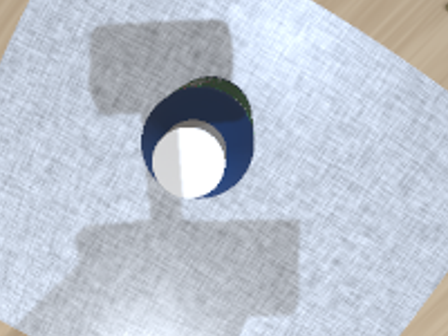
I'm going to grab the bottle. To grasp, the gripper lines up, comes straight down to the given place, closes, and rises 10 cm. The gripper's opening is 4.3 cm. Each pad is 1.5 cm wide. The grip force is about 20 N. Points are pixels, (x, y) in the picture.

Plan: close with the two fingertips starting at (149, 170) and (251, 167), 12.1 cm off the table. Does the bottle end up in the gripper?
Yes
